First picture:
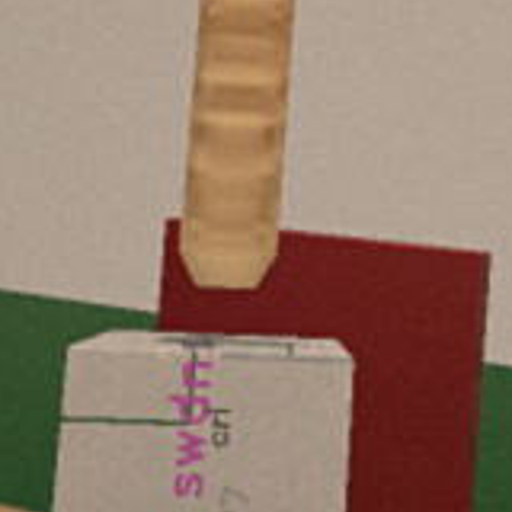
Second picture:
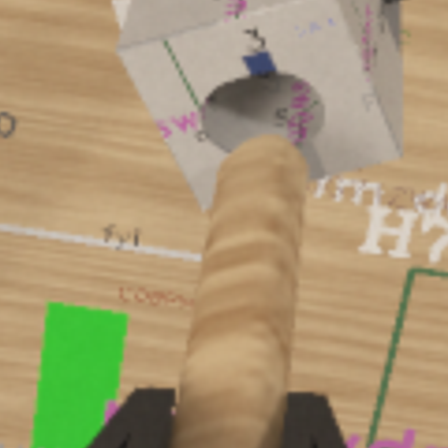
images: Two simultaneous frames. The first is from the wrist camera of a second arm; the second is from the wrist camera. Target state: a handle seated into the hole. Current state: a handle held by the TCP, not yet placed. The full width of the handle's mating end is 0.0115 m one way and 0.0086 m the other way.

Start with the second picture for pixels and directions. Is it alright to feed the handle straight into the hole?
Yes. It's lined up and straight, so slide it straight in.
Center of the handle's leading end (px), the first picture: (225, 286)
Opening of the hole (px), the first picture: (227, 341)
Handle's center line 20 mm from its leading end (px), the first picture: (238, 121)
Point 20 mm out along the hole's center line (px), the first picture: (239, 173)
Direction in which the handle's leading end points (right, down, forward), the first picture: [-0.06, 0.99, -0.13]
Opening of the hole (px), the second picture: (262, 115)
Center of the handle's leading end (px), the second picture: (265, 150)
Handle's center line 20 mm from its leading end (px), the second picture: (250, 268)
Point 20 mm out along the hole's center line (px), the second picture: (248, 225)
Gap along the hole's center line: 0.0064 m
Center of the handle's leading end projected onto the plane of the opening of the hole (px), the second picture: (269, 118)
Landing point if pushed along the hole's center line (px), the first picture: (221, 341)
